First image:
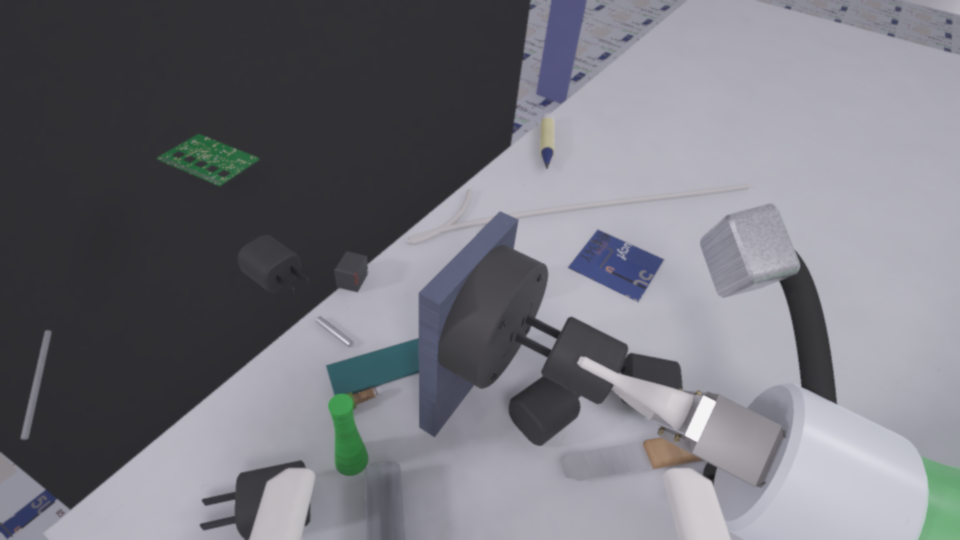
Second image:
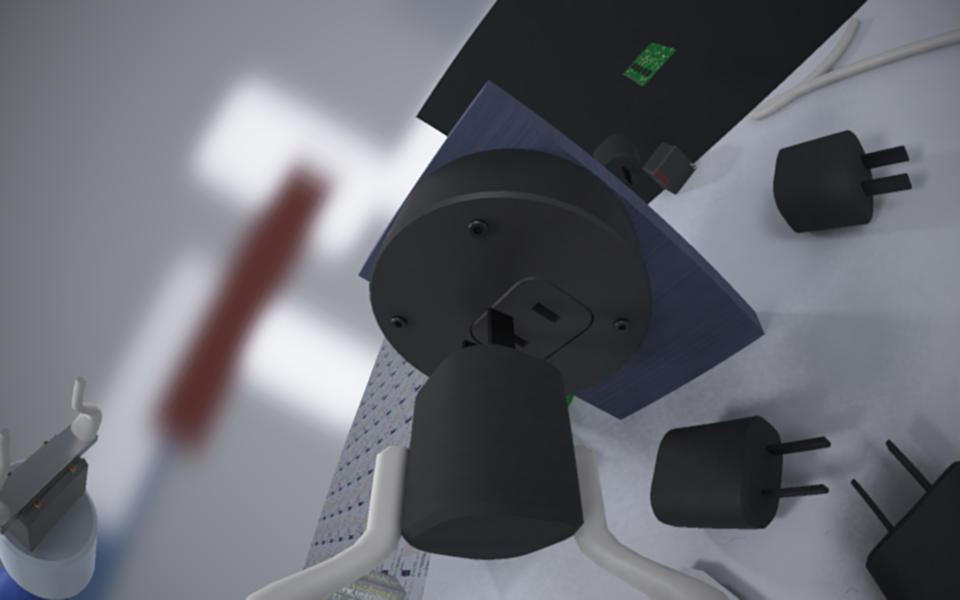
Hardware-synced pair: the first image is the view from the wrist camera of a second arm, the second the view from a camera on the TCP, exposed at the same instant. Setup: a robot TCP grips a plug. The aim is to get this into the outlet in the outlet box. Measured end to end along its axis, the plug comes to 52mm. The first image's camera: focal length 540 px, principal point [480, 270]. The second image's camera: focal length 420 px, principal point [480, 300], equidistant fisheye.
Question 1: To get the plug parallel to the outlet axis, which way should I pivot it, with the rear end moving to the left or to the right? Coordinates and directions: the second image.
Left
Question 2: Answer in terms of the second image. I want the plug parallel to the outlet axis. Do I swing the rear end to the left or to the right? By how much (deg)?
Left, 7.7°
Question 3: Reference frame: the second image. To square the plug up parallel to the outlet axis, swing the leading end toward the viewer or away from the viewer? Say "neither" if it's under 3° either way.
neither
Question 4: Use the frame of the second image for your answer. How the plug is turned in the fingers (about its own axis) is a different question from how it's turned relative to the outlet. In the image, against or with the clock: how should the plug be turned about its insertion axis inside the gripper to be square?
against the clock
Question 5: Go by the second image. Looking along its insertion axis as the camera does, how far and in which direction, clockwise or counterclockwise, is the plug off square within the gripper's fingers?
It's 29.9° clockwise off square in the fingers.
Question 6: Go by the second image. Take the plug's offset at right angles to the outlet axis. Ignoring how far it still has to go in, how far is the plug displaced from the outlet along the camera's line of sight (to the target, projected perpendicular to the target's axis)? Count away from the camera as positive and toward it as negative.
-1.2 mm
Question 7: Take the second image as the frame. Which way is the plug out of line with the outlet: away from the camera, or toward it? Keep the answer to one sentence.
It is out of line toward the camera.
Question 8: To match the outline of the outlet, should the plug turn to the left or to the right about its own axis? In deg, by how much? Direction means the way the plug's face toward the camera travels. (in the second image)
Right, 4.4°
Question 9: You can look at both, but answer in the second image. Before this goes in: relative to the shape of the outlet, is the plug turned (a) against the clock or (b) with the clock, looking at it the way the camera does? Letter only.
a
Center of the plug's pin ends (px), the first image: [521, 327]
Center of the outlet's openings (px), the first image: [517, 329]
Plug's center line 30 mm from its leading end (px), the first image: [574, 354]
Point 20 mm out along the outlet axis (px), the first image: [550, 347]
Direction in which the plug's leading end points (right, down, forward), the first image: [-0.88, -0.44, 0.19]
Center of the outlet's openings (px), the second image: [530, 326]
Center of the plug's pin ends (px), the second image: [486, 329]
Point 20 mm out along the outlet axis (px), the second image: [525, 390]
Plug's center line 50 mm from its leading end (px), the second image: [489, 531]
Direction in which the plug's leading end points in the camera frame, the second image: [0.00, -0.67, 0.74]
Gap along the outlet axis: 3.9 mm
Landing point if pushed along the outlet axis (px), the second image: [488, 318]
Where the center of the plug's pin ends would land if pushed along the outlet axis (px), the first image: [515, 324]
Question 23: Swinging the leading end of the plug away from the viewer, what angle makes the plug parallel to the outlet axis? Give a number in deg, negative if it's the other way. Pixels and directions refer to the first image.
7.8
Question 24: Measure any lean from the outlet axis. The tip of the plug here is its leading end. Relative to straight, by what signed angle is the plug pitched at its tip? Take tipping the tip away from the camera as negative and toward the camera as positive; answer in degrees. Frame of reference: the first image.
+7.8°
